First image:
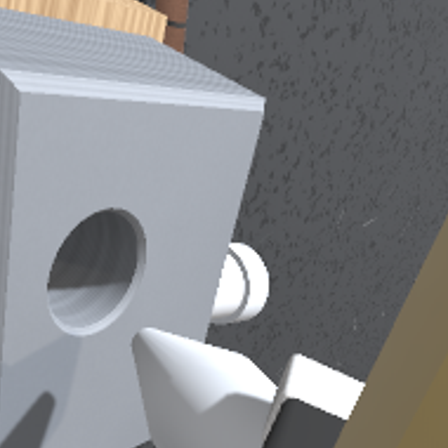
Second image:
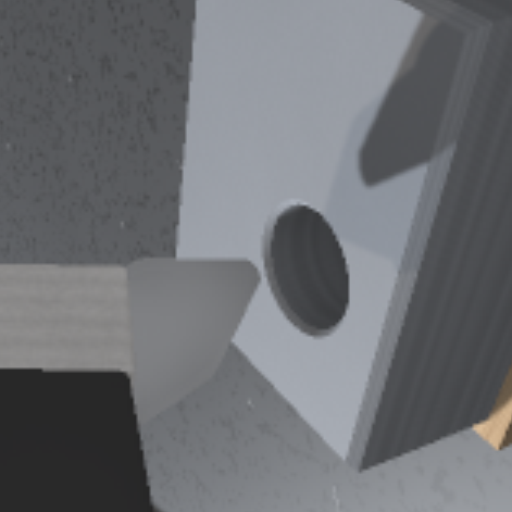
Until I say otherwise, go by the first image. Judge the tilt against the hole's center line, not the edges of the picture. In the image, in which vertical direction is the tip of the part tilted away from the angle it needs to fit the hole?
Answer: Up

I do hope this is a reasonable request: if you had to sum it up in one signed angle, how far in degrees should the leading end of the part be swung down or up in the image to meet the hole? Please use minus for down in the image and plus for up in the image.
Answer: -11°

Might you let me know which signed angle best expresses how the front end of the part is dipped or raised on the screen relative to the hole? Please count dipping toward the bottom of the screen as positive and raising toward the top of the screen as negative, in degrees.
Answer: -11°

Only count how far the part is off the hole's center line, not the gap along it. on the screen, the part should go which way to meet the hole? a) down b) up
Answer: b

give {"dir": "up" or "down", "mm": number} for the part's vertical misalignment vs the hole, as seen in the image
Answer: {"dir": "down", "mm": 5.2}

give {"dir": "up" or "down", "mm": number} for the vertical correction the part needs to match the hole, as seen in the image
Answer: {"dir": "up", "mm": 5.2}

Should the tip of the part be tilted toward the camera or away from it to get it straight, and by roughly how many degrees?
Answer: Toward the camera, 14°
